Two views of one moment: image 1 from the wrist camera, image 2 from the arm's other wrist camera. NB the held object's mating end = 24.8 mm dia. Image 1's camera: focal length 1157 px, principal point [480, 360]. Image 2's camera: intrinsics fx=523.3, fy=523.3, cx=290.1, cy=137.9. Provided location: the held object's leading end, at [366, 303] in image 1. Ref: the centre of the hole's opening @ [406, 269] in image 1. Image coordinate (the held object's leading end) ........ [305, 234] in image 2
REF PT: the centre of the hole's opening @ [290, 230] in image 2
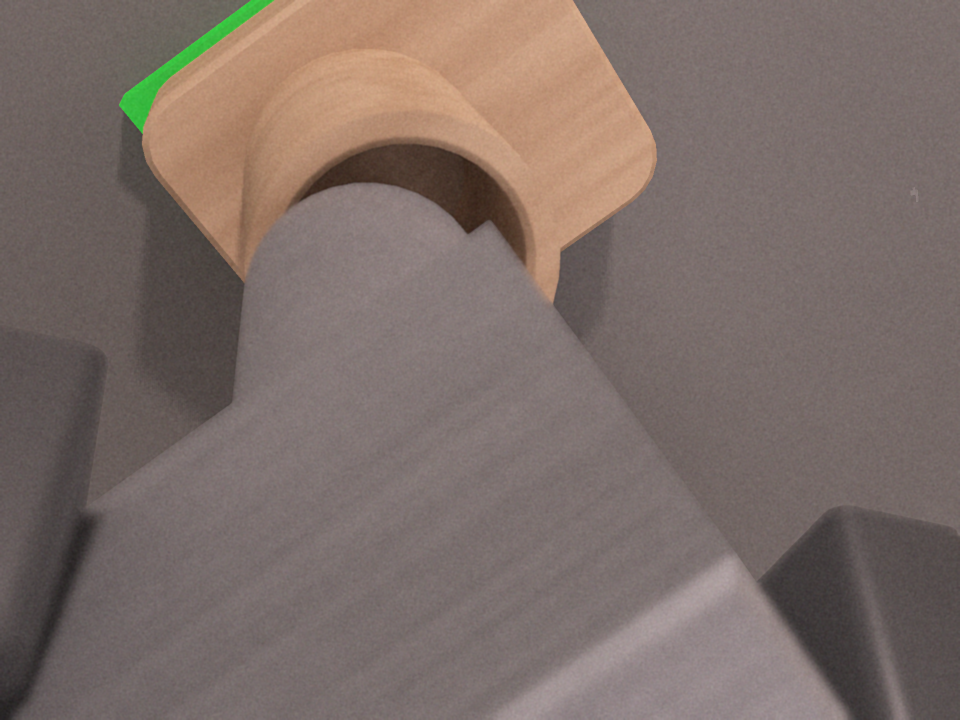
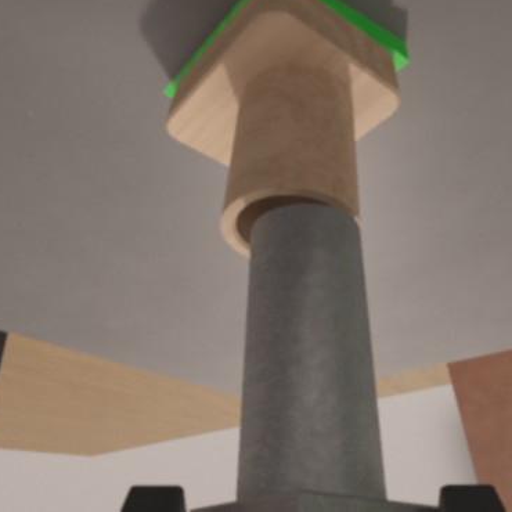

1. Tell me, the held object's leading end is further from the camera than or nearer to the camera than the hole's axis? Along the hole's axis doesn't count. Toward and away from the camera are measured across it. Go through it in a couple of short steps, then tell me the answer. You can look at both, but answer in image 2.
Image 2: leading end at [305, 234], hole at [290, 230]
Image 1: leading end at [366, 303], hole at [406, 269]
Let g be the gap along the axis, d the offset away from image 2's camera, and s the offset to the right in image 2
s ≈ 3.6 mm
In image 2 it looks 0.6 mm out along the axis: 0.83 g + 0.55 d - 0.01 s = 0.6
In image 1 it looks 1.7 mm out along the axis: 0.34 g - 0.74 d - 0.58 s = 1.7
Solving: g = 3.2 mm, d = -3.7 mm
=> Nearer
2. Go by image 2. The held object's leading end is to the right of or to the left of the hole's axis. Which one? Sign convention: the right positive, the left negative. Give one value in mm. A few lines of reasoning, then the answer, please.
Leading end at [305, 234], hole at [290, 230]
Gap along the axis ≈ 3.2 mm
Pushed straight in, it lands at [305, 222]
Its miss has a component of 15.3 px to the right
Scale that way ≈ 4.27 px/mm
Offset = 15.3 / 4.27 = 3.6 mm
=> 3.6
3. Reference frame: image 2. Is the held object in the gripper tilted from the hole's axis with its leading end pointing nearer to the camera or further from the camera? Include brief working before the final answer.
If it were straight, the held object would be seen about 57° from end-on
It's seen about 59° from end-on
Its rear end leans 59 - 57 = 2° further from the camera, so its leading end points nearer to the camera
=> Nearer
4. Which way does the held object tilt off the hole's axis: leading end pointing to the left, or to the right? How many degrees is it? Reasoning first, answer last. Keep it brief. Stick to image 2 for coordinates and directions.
Leading end at [305, 234]
30 mm back along its center line: [308, 372]
If it were straight, that would be at [302, 370]
The difference has a component of 6.2 px to the right
At about 5.3 px/mm, that's 6.2 / 5.3 = 1.2 mm
Its rear end leans asin(1.2 / 30) = 2° that way, so its leading end points to the left
=> 2° left
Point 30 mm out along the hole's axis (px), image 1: [453, 386]
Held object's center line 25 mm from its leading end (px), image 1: [387, 392]
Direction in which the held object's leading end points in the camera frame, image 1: [-0.16, -0.34, 0.93]
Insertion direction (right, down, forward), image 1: [-0.18, -0.39, 0.90]
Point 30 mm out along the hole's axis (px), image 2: [284, 359]
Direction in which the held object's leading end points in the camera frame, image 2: [0.00, -0.75, 0.66]
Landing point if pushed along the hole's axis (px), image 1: [363, 292]
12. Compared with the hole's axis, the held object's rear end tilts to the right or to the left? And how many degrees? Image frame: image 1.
1° left
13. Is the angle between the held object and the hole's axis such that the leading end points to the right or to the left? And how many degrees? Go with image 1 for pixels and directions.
1° right
